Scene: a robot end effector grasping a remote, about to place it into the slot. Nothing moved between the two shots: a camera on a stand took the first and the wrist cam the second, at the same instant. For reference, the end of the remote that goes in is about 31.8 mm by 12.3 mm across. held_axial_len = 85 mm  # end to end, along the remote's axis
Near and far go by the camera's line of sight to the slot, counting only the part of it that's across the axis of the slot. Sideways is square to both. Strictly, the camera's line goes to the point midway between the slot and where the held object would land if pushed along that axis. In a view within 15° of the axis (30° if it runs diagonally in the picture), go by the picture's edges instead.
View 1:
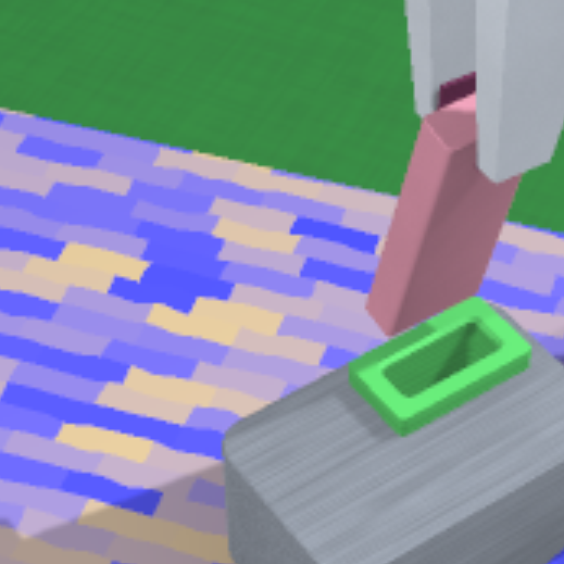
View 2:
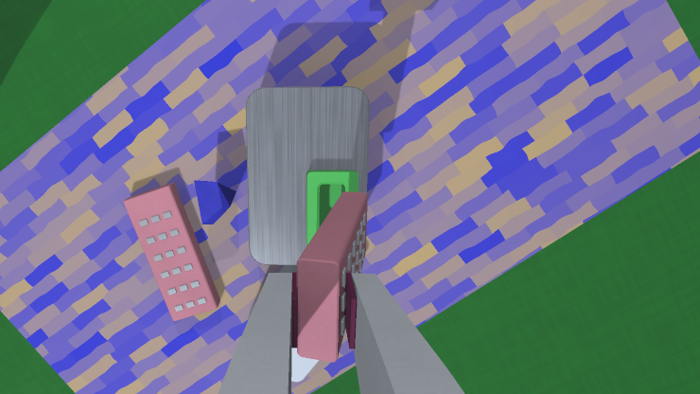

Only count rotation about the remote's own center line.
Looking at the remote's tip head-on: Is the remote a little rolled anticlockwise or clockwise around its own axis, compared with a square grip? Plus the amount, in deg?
0.2° clockwise
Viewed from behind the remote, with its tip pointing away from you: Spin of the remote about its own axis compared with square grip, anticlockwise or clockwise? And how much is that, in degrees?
0.2° anticlockwise
